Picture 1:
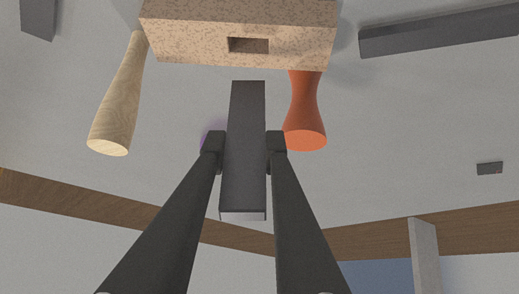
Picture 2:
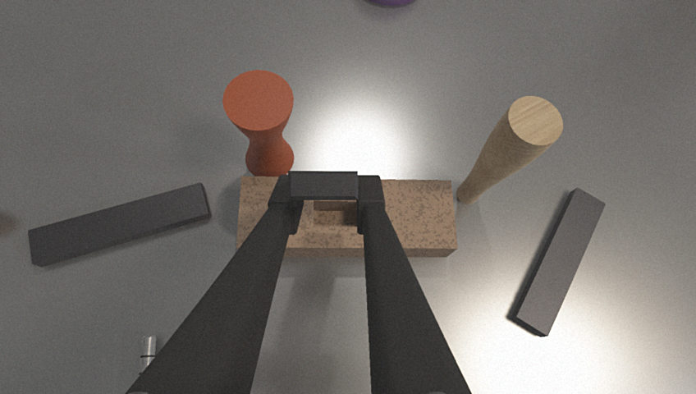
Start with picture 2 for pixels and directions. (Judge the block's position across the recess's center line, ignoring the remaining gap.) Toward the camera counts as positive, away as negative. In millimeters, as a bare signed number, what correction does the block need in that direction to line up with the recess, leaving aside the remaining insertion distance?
0.9
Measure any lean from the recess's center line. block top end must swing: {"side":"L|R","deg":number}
{"side":"R","deg":2}
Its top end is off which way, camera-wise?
Toward the camera.
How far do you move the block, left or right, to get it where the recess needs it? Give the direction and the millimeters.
3.0 mm right
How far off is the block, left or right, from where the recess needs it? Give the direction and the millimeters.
3.0 mm left
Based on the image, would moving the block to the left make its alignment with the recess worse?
Yes
